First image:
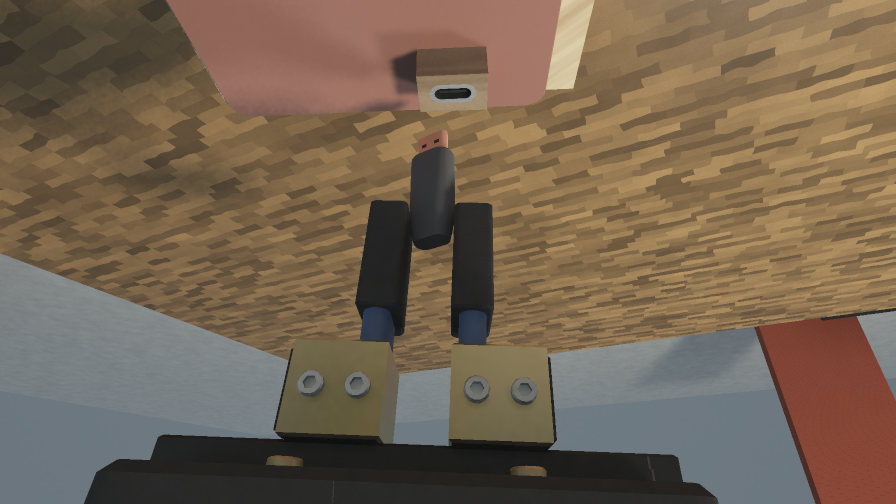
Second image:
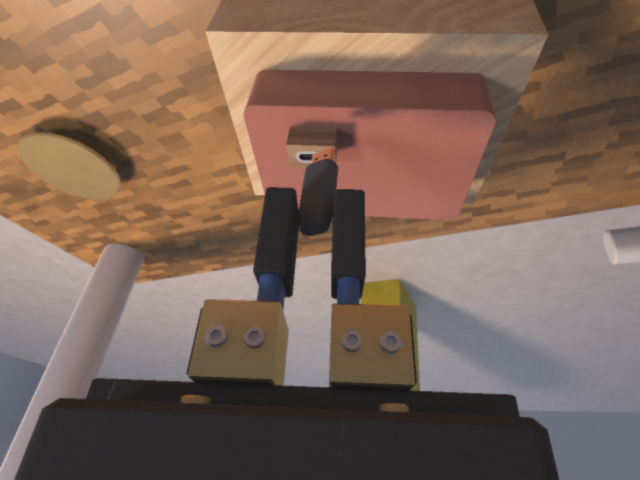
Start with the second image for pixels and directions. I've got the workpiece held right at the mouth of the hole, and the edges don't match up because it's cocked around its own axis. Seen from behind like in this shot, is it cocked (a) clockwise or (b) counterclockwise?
b
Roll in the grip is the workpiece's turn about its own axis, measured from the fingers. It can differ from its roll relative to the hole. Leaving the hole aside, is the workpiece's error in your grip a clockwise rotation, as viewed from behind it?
No
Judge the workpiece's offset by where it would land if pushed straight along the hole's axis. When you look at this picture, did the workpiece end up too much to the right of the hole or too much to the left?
right
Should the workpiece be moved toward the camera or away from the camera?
away from the camera
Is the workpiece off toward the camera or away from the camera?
toward the camera
